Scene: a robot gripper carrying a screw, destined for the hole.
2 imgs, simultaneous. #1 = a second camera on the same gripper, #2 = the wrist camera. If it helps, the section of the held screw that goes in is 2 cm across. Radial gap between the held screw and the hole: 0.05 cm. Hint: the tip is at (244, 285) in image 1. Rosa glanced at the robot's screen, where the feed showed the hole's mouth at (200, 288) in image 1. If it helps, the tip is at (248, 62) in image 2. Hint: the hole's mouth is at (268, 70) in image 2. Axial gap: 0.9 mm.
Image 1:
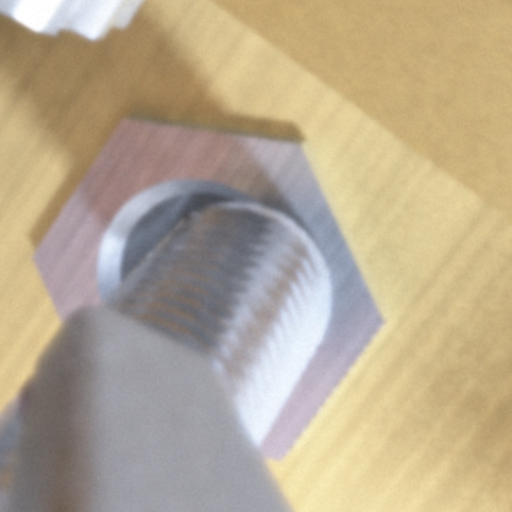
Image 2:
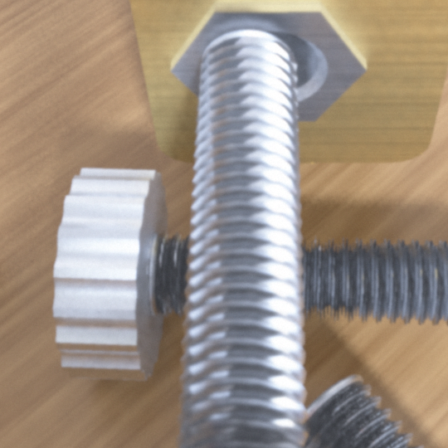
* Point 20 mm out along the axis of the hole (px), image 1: (136, 340)
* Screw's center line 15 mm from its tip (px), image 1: (209, 332)
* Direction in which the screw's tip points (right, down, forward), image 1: [0.38, -0.15, 0.91]
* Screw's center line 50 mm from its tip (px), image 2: (244, 270)
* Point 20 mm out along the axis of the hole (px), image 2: (268, 149)
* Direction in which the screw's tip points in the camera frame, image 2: [0.00, -0.77, 0.64]
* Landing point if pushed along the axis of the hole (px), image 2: (248, 59)
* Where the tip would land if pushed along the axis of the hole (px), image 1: (247, 282)
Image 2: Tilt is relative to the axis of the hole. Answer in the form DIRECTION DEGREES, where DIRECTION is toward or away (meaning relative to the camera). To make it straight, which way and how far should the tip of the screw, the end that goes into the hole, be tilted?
toward 5
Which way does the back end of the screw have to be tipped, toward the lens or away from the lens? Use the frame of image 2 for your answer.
Away from the lens
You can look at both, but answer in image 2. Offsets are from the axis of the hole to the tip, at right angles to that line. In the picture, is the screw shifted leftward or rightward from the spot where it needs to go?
It's shifted leftward.
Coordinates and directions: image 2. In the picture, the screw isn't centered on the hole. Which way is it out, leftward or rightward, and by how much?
Leftward, 4.1 mm
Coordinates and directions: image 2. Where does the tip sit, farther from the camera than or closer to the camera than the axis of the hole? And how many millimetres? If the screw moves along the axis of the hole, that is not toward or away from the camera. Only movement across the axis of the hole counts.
Closer, 3.7 mm
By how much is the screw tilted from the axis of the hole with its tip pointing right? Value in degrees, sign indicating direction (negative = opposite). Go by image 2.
0
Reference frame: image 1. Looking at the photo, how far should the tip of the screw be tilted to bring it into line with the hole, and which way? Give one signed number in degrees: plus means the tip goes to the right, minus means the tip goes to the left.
4°
